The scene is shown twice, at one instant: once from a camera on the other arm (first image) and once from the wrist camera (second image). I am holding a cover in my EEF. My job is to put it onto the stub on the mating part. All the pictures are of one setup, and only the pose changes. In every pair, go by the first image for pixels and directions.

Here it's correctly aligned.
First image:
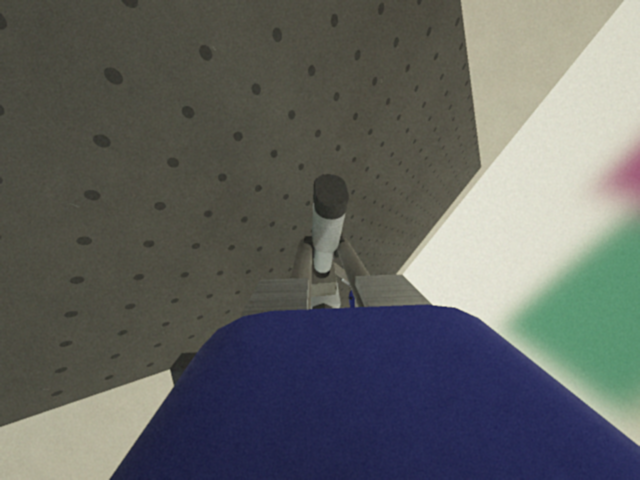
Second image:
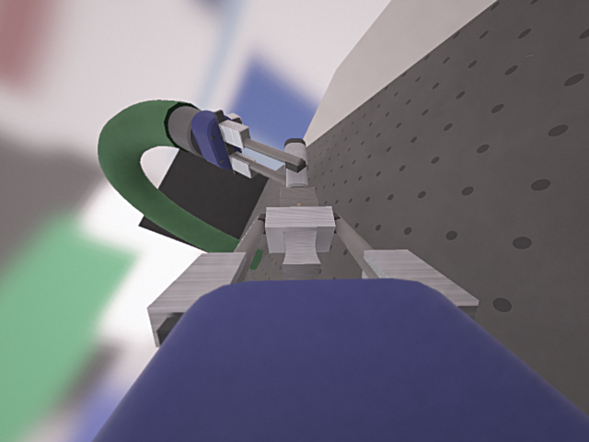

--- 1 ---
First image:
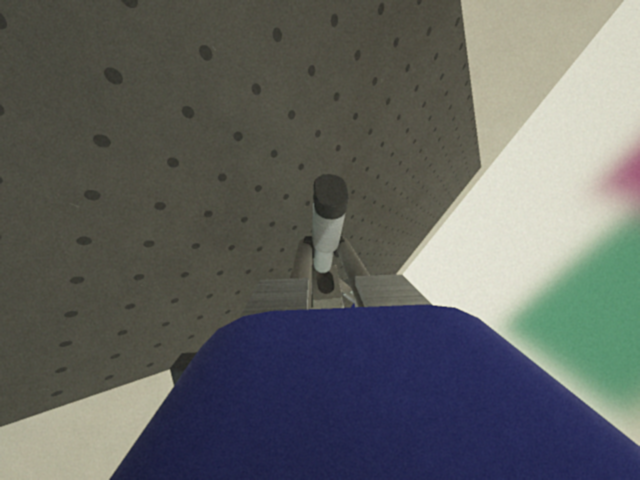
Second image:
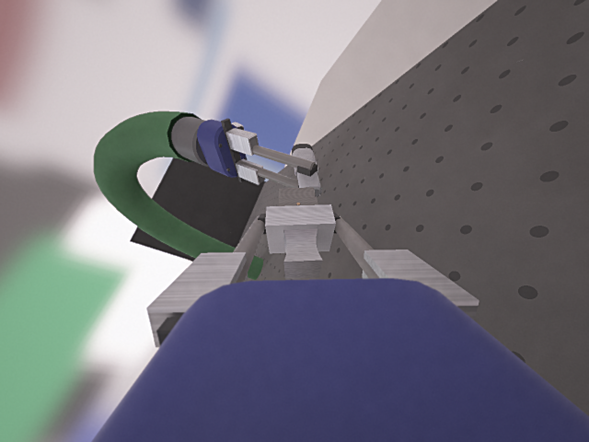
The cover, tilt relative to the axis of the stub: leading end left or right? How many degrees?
Left, 1 degree
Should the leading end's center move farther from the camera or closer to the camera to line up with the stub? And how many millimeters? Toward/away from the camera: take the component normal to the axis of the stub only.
Farther, 15 mm
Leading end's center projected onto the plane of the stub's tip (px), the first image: (326, 278)
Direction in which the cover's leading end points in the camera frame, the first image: [0.04, -0.60, -0.80]

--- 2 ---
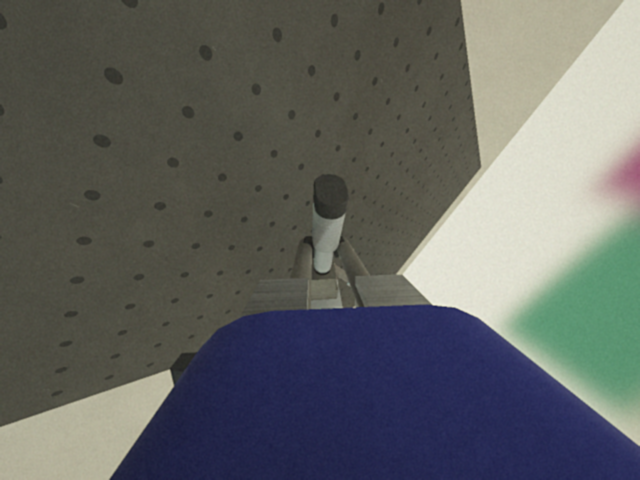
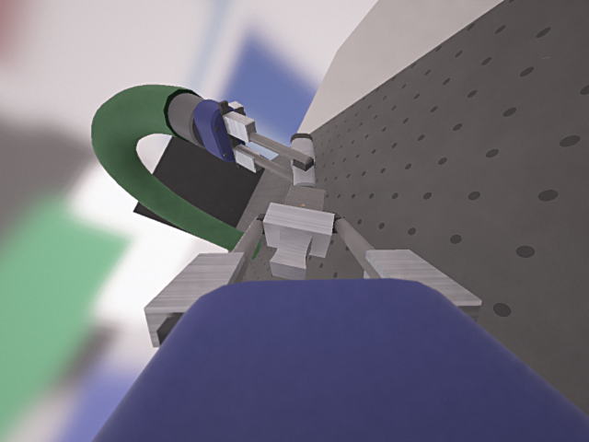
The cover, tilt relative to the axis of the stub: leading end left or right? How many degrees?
Left, 3 degrees
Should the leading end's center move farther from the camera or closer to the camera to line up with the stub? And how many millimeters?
Closer, 2 mm
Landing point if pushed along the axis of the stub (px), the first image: (322, 260)
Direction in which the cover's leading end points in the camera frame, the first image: [0.02, -0.76, -0.65]

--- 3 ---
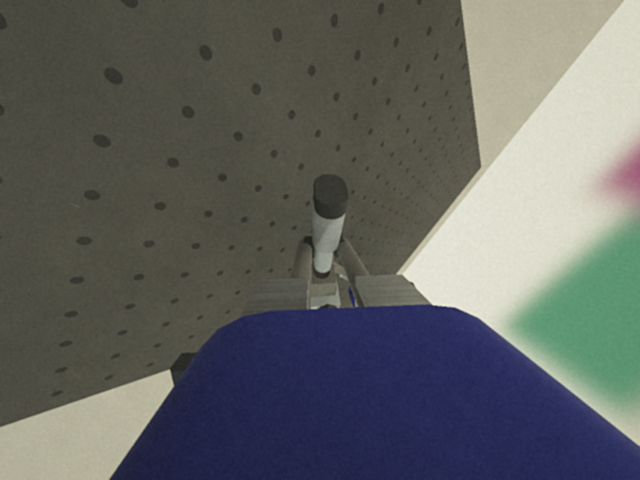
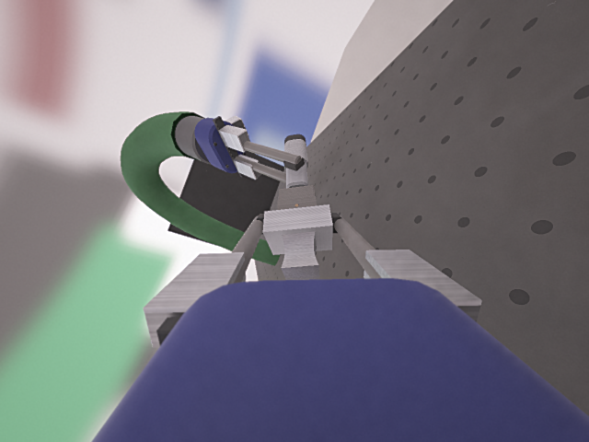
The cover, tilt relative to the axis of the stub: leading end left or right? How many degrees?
0 degrees
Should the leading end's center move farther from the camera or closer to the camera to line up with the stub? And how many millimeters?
0 mm
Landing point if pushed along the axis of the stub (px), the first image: (322, 262)
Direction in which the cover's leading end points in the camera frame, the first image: [0.06, -0.58, -0.82]
